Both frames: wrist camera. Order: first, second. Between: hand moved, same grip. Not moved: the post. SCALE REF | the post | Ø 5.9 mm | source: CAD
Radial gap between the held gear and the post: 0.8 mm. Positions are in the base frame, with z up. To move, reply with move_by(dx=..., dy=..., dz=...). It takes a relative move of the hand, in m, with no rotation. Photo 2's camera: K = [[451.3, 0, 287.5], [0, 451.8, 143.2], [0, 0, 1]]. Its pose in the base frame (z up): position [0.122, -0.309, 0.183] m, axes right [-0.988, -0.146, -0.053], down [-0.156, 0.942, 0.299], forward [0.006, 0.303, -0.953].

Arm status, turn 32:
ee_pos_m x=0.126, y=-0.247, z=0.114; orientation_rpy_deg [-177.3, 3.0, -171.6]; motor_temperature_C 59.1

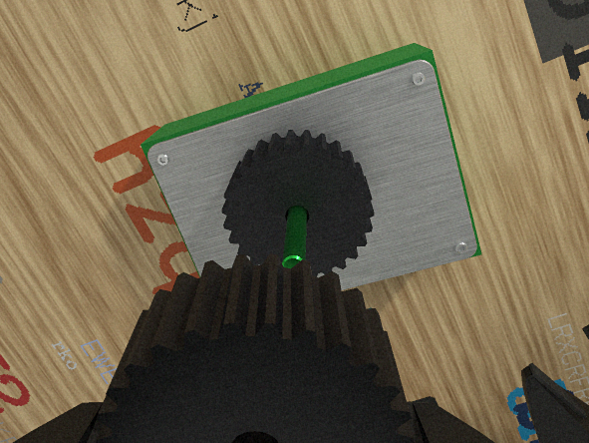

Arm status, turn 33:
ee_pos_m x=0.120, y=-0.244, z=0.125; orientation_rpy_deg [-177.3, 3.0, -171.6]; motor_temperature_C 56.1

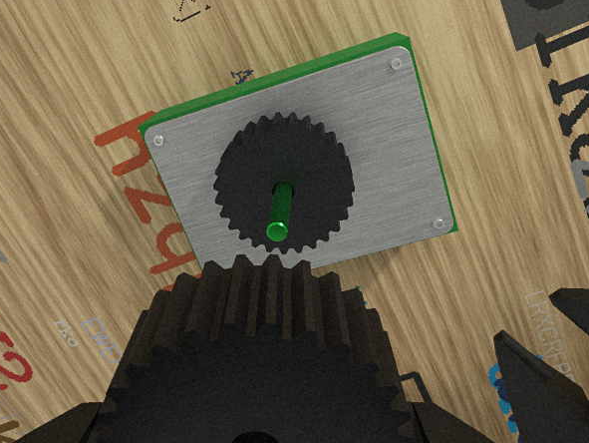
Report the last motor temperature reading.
56.1 C
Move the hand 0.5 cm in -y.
move_by(dx=0.000, dy=-0.005, dz=0.000)
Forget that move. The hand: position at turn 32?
x=0.126, y=-0.247, z=0.114
